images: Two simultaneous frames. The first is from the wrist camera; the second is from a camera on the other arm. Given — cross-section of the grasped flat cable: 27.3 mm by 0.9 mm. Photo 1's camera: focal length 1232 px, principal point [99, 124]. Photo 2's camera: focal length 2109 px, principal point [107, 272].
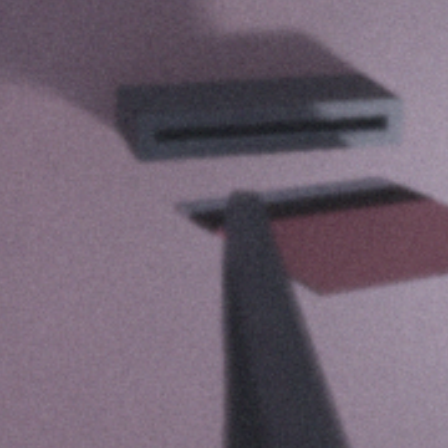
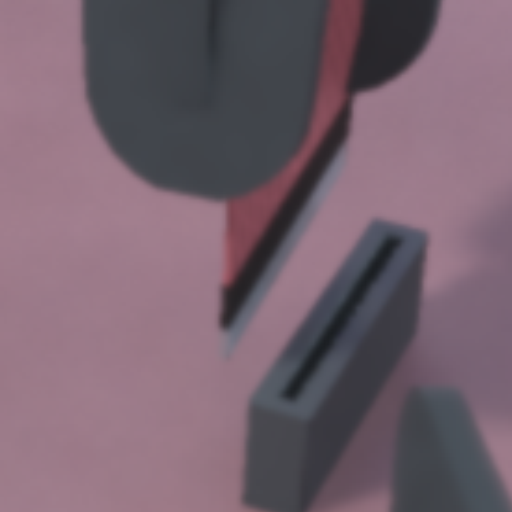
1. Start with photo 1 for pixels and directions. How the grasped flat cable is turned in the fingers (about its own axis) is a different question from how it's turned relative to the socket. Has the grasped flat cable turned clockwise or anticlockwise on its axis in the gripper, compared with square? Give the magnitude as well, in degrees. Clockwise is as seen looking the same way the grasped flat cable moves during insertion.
anticlockwise, 2°
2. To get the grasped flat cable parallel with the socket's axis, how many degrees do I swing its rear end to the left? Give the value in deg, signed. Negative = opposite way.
12
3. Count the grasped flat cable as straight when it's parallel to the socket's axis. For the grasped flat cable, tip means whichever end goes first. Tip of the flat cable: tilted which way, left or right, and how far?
12° to the left
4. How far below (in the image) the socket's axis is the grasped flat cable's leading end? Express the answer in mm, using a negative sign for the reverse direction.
6
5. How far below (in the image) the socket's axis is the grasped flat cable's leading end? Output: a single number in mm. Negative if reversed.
6
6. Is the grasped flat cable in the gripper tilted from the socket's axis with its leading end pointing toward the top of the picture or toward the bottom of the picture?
down
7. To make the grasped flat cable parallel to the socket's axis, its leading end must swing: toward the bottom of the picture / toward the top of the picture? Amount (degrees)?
up, 5°
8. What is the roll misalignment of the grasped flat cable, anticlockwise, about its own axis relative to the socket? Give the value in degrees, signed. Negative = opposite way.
-1
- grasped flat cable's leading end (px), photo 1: [279, 192]
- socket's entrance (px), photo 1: [272, 130]
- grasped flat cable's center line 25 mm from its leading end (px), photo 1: [415, 257]
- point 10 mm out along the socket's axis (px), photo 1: [302, 157]
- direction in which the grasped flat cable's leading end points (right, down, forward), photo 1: [-0.39, -0.20, 0.90]
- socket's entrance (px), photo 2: [343, 312]
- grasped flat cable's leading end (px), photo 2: [285, 256]
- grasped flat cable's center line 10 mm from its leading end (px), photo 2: [290, 181]
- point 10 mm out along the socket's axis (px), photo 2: [352, 223]
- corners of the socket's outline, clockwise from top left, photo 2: [387, 233], [402, 237], [294, 399], [278, 395]
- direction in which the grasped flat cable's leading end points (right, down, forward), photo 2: [0.01, 0.66, 0.75]
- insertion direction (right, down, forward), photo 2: [-0.01, 0.81, 0.58]
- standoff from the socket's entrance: 4 mm
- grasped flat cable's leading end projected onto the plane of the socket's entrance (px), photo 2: [282, 293]
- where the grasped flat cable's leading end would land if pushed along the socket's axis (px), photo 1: [268, 180]
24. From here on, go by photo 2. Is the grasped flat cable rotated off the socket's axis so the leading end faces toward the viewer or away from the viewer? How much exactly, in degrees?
away, 13°
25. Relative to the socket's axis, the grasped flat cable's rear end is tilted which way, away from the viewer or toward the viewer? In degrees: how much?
toward, 13°
